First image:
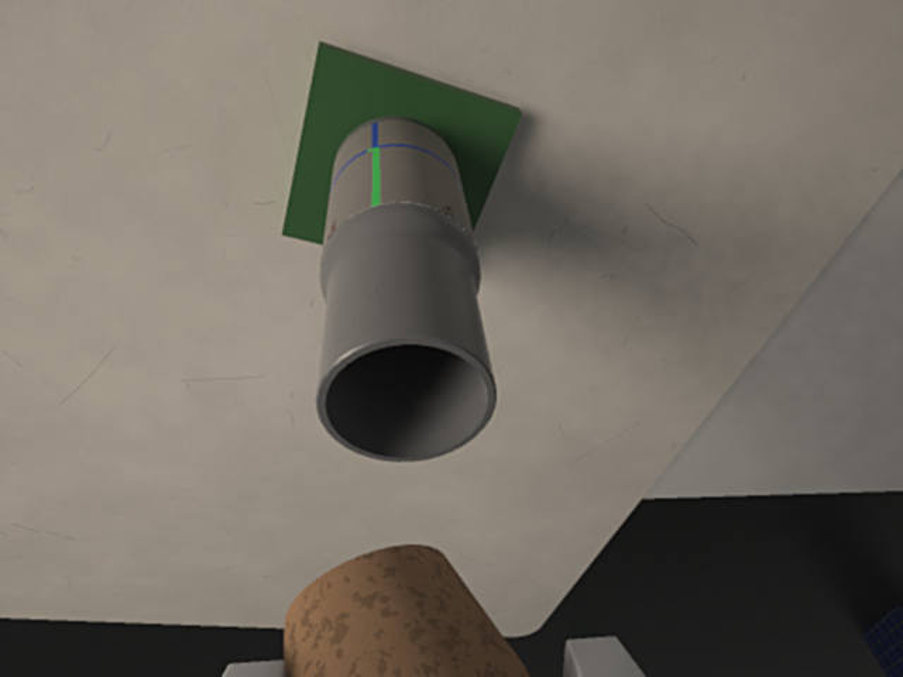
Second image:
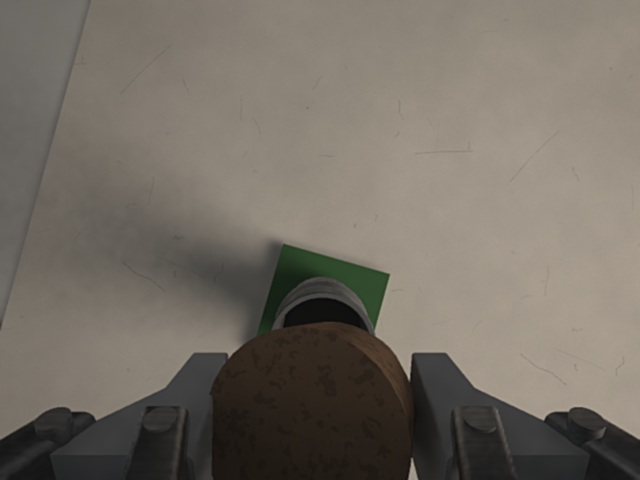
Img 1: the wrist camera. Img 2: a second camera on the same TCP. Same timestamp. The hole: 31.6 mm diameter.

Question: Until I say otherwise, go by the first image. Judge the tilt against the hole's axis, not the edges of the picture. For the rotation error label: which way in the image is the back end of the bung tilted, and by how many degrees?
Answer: Right, 17°

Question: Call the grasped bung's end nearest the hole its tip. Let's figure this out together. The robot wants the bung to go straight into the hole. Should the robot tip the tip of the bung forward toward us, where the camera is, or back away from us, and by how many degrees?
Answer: Back away from us, 2 degrees.

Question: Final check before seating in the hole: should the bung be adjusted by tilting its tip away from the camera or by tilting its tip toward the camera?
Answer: It should be adjusted by tilting its tip 2° away from the camera.

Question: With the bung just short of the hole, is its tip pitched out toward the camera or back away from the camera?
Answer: Out toward the camera

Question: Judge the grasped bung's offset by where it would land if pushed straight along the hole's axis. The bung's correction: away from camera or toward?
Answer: Away from the camera.

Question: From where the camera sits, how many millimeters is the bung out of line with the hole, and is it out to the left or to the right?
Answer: 7 mm, to the left

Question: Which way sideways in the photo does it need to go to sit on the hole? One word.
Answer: right

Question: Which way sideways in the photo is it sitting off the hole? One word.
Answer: left
